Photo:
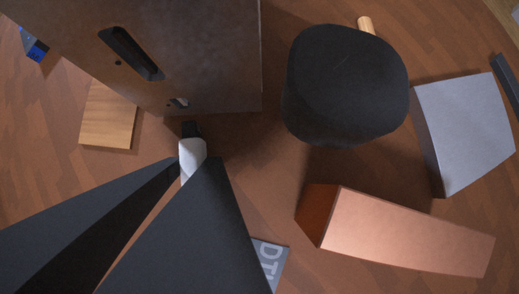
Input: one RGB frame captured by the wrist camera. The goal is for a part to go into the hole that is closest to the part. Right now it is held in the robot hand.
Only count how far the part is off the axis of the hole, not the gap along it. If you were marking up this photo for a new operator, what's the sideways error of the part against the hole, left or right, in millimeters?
Right, 5 mm

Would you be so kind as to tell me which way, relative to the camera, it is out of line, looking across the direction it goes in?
Away from the camera

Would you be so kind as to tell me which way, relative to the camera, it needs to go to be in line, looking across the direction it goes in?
Toward the camera

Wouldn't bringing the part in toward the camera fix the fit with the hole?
Yes

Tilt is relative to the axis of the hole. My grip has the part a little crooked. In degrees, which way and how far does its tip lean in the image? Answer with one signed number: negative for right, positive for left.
4.0°
